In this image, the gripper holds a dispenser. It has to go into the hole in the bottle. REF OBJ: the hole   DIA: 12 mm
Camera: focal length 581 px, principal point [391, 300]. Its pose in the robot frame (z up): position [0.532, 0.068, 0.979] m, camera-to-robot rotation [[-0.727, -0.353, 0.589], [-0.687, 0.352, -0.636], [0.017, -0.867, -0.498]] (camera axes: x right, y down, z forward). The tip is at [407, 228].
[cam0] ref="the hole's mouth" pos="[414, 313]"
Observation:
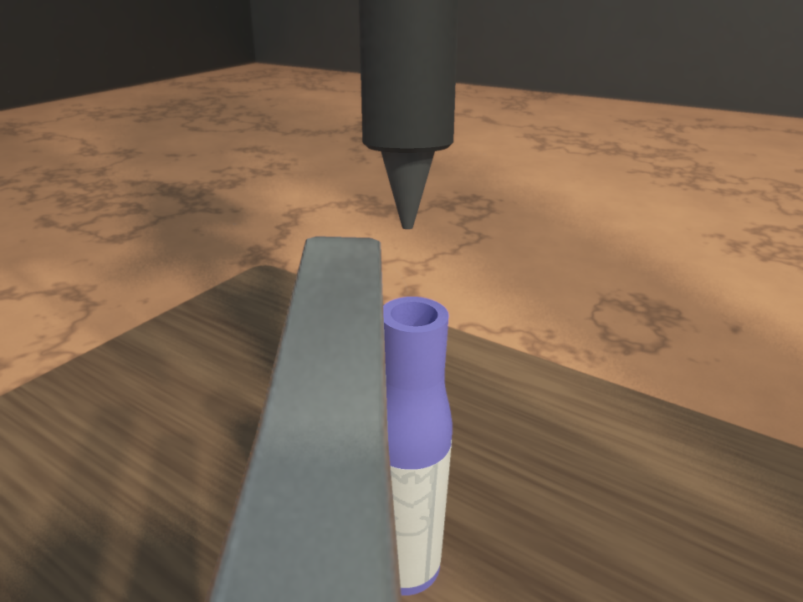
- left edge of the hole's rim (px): [390, 312]
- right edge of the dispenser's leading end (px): [412, 228]
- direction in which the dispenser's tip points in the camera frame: [0.01, 0.92, 0.39]
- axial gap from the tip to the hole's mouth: 28.2 mm
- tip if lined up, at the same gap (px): [418, 208]
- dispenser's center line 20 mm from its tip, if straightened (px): [410, 132]
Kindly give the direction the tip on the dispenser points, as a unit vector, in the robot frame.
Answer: [-0.10, 0.07, -0.99]
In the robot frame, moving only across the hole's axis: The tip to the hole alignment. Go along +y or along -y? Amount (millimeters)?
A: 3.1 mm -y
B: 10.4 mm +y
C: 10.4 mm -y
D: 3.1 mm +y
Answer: C
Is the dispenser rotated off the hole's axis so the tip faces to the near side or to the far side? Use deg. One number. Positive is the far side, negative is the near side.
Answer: -7
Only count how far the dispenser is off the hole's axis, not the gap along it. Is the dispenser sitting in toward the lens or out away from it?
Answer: in
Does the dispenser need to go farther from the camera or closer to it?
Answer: Farther from the camera, by 11.8 mm.
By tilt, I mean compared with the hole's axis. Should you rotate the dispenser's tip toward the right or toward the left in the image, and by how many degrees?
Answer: Toward the left, 2°
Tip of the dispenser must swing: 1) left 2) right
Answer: 1
